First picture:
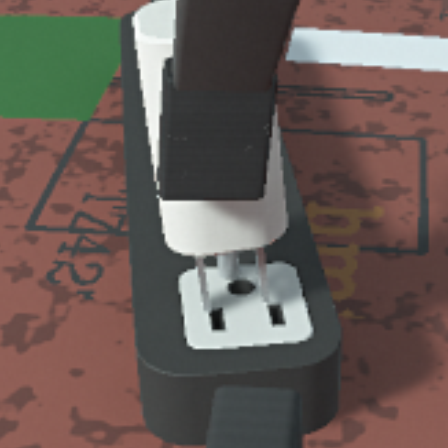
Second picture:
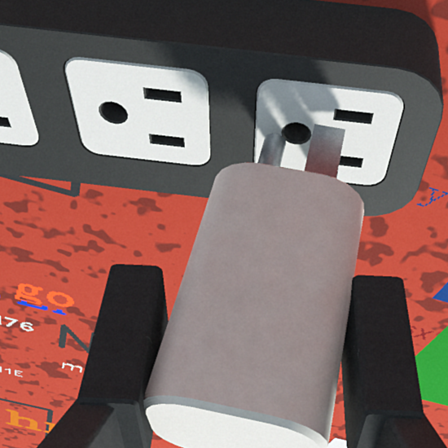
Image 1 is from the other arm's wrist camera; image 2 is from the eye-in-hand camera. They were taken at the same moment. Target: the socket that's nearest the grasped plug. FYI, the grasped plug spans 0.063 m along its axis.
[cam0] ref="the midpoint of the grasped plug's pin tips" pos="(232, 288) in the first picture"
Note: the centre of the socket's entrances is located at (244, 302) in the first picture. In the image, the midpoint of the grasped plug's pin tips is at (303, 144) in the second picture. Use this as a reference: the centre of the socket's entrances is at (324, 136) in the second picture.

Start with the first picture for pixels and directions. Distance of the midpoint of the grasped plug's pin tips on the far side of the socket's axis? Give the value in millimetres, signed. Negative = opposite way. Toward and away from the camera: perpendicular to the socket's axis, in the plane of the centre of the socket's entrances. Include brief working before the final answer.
The first picture: tip at (232, 288), socket at (244, 302)
The second picture: tip at (303, 144), socket at (324, 136)
Let g be the gap along the axis, d the offset away from the first picture's camera, and s the offset to the right in the first picture
s ≈ -2.4 mm
In the first picture it looks 3.1 mm out along the axis: 0.8 g + 0.6 d = 3.1
In the second picture it looks -4.3 mm across the axis (right is positive): -0.99 d + 0.16 s = -4.3
Solving: g = 0.9 mm, d = 4.0 mm
Answer: 4.0
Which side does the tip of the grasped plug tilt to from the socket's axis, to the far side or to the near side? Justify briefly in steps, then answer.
Tip at (232, 288)
20 mm back along its center line: (222, 207)
If it were straight, that would be at (231, 210)
The difference has a component of 4.1 px to the far side
At about 2.53 px/mm, that's 4.1 / 2.53 = 1.6 mm
Its rear end leans asin(1.6 / 20) = 5° that way, so its tip points to the near side
Answer: near side
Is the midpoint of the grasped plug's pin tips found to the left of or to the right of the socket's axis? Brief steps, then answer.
Tip at (232, 288), socket at (244, 302)
Gap along the axis ≈ 0.9 mm
Pushed straight in, it lands at (233, 292)
Its miss has a component of 10.8 px left
Scale that way ≈ 4.59 px/mm
Offset = 10.8 / 4.59 = 2.4 mm
Answer: left
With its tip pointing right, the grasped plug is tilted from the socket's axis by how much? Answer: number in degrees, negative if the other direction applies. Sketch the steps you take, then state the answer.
Tip at (232, 288)
20 mm back along its center line: (222, 207)
If it were straight, that would be at (231, 210)
The difference has a component of 9.3 px left
At about 4.78 px/mm, that's 9.3 / 4.78 = 1.9 mm
Its rear end leans asin(1.9 / 20) = 5° that way, so its tip points right
Answer: 5
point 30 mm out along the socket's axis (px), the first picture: (242, 182)
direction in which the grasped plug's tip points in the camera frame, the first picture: [0.04, 0.84, 0.54]
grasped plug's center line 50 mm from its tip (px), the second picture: (250, 364)
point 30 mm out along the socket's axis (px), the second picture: (314, 250)
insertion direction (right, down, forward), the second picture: [0.11, -0.76, 0.64]
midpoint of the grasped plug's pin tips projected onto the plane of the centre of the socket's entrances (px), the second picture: (303, 141)
